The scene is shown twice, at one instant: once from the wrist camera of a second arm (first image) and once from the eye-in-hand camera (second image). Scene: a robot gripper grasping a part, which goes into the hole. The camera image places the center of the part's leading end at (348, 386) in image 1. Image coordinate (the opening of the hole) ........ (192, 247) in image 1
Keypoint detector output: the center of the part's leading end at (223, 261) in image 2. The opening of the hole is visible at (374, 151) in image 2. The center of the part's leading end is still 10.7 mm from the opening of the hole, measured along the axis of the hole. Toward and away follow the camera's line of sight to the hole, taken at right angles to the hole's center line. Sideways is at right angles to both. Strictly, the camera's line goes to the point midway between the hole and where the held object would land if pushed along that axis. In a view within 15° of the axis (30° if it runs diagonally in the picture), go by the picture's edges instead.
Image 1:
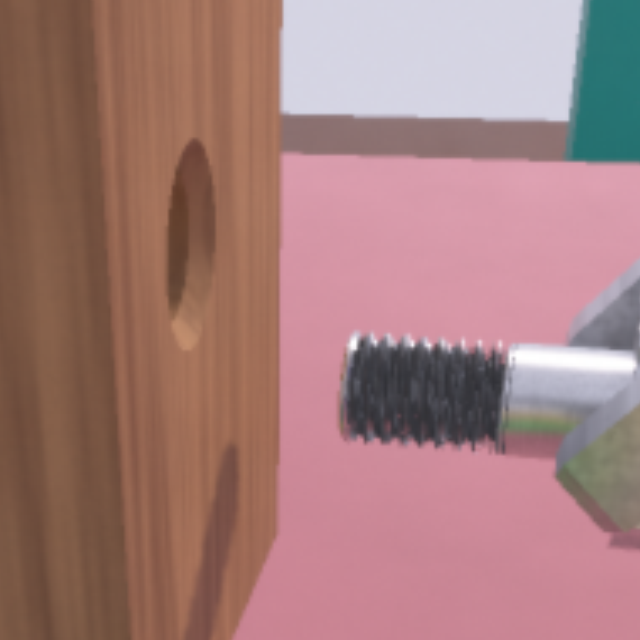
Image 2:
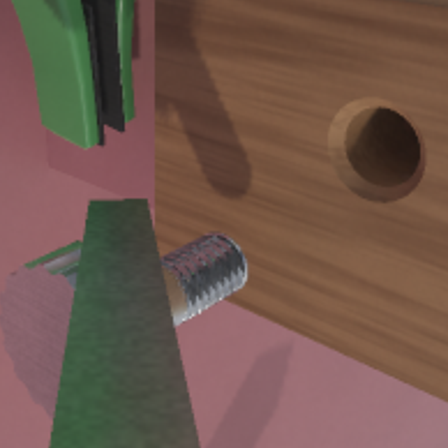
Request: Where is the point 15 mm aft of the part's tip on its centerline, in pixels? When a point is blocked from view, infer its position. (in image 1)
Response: (488, 398)
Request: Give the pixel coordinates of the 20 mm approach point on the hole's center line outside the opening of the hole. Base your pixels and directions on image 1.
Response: (423, 260)
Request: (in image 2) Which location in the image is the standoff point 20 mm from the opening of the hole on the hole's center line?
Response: (302, 191)
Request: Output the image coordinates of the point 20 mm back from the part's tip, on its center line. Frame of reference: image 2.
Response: (149, 301)
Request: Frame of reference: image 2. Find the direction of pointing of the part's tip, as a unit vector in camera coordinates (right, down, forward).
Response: [0.72, -0.34, 0.61]
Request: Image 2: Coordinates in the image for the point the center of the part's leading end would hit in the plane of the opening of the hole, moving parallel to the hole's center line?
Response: (259, 240)
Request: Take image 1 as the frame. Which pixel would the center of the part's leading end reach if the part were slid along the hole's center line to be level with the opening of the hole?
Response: (250, 379)
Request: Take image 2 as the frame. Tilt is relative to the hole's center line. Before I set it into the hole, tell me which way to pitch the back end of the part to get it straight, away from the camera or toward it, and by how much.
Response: Away from the camera by 1.6°
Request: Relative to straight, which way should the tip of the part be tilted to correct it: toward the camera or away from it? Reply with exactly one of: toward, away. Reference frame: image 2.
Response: toward
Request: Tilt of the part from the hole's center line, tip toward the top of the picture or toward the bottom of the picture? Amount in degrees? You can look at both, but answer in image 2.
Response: 1.2° down
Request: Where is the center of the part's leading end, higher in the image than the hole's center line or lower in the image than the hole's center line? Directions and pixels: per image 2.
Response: lower
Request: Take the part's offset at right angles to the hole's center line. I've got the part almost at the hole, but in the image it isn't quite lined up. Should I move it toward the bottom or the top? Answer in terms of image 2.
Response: top
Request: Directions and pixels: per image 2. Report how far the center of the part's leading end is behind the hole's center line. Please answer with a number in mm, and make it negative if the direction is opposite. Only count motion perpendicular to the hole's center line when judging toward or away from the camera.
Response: 31.6
